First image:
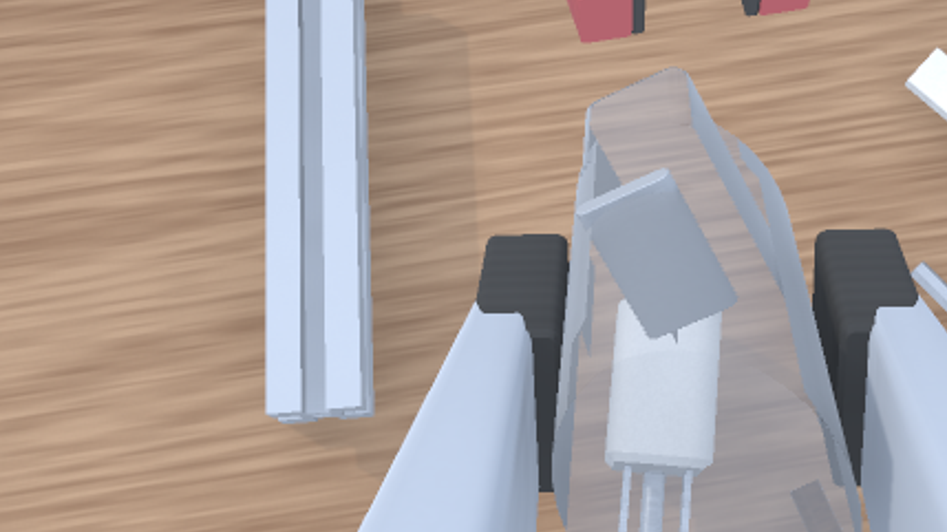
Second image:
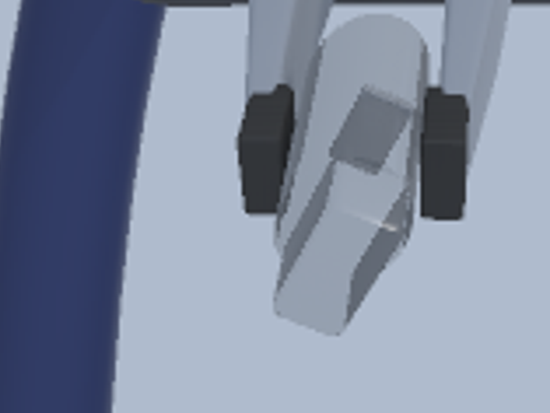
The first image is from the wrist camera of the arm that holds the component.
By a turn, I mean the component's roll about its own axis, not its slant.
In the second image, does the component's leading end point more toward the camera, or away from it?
toward
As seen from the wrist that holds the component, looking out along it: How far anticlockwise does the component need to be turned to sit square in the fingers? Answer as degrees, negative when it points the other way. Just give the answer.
-26
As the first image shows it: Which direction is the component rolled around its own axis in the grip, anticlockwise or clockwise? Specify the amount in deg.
anticlockwise, 26 degrees
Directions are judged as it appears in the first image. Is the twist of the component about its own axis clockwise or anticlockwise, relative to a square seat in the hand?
anticlockwise
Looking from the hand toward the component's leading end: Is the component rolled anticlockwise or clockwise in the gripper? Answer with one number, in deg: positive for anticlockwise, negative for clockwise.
26
